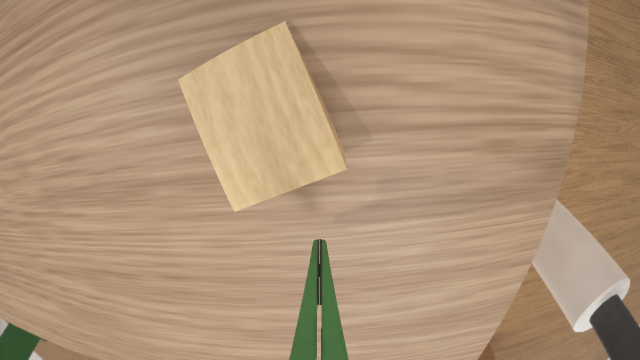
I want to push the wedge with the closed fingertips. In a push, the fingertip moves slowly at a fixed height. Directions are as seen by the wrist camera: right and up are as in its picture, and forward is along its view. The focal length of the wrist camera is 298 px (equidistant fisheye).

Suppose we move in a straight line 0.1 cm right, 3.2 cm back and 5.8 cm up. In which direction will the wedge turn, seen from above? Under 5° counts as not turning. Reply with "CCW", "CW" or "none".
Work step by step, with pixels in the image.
The push goes from [319, 243] to [321, 113].
In the image, it goes mostly up.
The center of mass is at [266, 132]. Projected to the push's height, it's at [263, 139].
The push's line passes right of the center of mass.
Pushing up, right of the center of mass, turns it counterclockwise.
Answer: CCW
